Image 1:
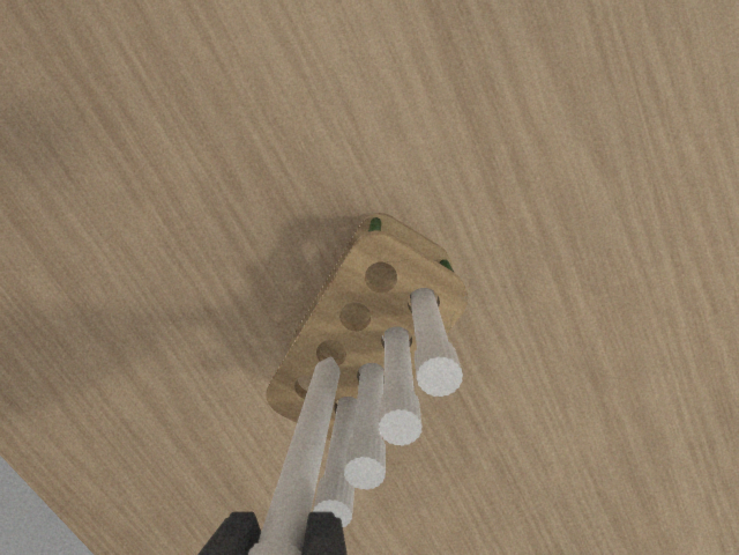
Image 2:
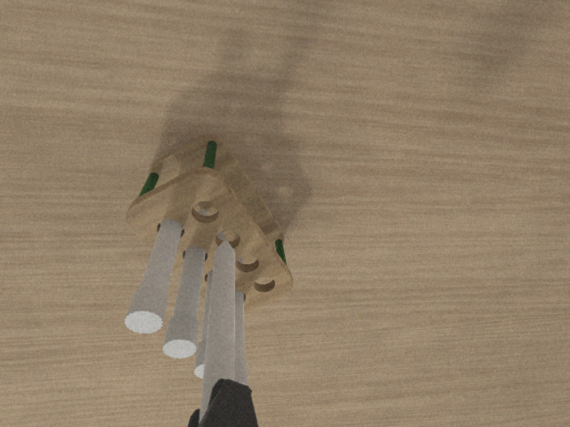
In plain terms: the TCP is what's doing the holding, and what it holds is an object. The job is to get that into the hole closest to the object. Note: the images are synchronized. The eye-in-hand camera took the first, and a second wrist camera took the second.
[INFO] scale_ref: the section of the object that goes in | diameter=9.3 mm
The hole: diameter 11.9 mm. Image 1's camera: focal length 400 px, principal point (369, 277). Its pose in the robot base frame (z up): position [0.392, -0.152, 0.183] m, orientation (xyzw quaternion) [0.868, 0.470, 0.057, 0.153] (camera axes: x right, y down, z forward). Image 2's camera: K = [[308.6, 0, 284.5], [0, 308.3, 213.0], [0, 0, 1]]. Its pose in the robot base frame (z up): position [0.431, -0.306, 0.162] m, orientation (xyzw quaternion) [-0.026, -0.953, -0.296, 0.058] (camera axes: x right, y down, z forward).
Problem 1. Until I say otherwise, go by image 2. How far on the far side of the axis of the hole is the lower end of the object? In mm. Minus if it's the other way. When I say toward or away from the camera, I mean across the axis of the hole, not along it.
-1
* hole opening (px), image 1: (331, 353)
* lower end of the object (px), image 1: (330, 359)
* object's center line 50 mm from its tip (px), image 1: (304, 455)
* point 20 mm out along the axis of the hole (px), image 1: (323, 382)
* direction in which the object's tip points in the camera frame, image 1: [0.05, -0.32, 0.95]
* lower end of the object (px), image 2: (225, 242)
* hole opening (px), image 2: (227, 239)
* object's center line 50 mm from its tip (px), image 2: (220, 336)
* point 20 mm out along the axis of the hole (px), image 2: (226, 269)
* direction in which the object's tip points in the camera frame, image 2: [-0.13, -0.56, 0.82]
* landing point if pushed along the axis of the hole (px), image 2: (225, 239)
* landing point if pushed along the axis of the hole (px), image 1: (331, 356)
